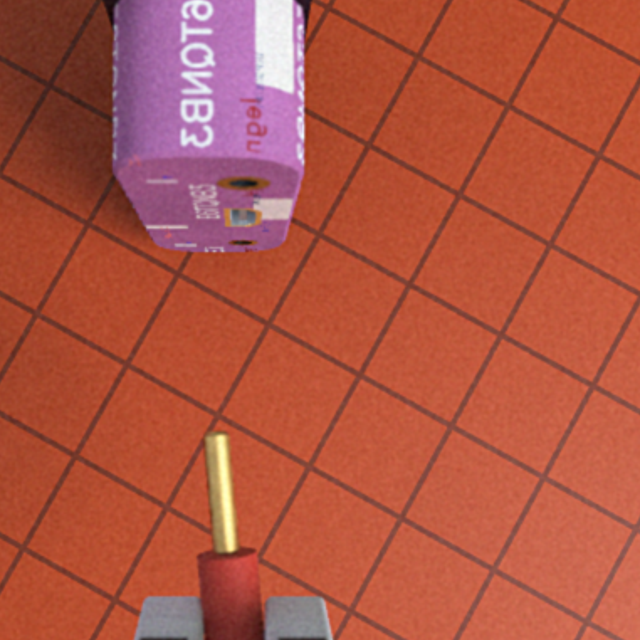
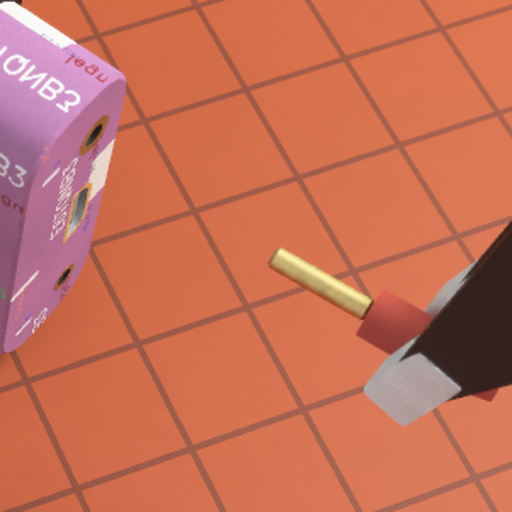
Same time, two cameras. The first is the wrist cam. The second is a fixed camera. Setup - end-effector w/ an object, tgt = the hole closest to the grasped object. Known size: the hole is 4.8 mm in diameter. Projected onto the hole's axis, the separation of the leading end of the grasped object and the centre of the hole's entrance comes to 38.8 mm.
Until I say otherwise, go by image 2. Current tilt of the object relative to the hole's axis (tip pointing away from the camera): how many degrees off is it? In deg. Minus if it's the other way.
-3
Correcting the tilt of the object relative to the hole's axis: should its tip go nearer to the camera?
No
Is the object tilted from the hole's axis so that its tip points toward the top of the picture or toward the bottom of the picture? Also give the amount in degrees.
Down, 4°
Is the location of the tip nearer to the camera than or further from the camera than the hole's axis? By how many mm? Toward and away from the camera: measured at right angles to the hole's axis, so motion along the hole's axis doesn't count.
Nearer, 7.7 mm
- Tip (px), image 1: (215, 431)
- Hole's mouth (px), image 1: (243, 183)
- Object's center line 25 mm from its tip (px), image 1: (231, 601)
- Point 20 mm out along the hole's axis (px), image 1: (243, 309)
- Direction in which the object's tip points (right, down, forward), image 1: [-0.09, -1.00, 0.04]
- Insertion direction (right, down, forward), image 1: [0.00, -1.00, 0.04]
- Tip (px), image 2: (272, 255)
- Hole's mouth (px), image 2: (94, 135)
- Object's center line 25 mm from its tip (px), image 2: (408, 334)
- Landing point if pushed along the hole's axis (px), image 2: (84, 129)
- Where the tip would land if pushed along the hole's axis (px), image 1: (216, 172)
